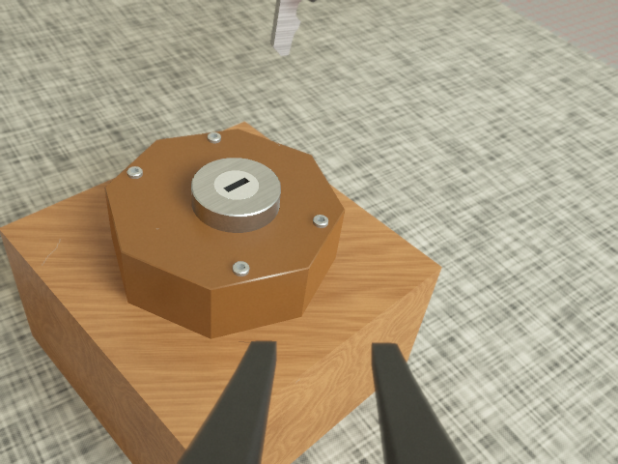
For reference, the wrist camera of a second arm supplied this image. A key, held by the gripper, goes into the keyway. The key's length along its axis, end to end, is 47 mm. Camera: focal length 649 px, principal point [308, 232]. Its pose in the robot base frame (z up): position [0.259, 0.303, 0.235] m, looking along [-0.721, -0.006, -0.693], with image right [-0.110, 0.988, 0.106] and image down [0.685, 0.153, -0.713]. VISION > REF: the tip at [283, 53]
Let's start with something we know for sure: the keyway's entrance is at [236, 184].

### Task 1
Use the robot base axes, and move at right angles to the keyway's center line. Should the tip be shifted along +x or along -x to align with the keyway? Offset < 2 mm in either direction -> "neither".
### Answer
+x
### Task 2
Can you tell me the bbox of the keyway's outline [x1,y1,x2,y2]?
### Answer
[223, 177, 249, 192]
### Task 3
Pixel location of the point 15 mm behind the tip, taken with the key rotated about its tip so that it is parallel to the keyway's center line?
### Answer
[287, 5]
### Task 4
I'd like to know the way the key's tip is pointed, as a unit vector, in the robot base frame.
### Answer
[0.06, -0.06, -1.00]
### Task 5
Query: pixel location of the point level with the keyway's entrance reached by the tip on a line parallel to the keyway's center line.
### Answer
[273, 165]
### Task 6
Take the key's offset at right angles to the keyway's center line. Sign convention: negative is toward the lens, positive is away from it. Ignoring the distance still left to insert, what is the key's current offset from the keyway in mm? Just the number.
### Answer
11.8
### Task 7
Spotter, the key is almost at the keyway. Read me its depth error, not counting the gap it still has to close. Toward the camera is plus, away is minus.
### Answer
-11.8 mm
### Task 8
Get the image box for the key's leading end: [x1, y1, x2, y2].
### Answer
[277, 51, 288, 55]
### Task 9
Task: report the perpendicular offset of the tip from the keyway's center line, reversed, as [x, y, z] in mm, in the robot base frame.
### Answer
[13.2, -10.3, 0.0]
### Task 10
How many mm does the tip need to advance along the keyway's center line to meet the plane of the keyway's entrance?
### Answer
42.3 mm
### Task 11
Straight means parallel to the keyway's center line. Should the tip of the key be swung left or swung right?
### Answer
It should be swung right.
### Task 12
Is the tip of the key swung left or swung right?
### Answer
It's swung left.
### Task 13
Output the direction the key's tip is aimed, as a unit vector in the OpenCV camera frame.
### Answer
[-0.17, 0.74, 0.65]
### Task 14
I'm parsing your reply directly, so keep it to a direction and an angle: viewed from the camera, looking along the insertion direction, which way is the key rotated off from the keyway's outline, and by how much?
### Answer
clockwise 13°
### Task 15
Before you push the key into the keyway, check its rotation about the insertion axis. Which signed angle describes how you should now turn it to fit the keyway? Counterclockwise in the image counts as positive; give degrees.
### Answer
+13°
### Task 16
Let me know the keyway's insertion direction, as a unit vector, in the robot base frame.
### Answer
[0.00, 0.00, -1.00]
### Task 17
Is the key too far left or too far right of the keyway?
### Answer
right
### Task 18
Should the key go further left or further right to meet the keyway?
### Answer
left
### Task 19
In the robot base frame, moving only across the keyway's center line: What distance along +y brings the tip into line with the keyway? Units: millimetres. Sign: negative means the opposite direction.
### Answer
-10.3
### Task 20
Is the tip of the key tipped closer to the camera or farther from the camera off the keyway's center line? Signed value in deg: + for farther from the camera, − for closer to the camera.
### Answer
-3
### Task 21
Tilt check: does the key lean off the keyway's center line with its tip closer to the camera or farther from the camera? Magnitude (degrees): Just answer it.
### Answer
Closer, 3°
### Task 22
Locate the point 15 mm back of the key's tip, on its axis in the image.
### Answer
[290, 5]
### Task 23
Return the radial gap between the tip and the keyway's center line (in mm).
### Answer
16.7 mm
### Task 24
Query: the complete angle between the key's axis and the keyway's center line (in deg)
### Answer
5°
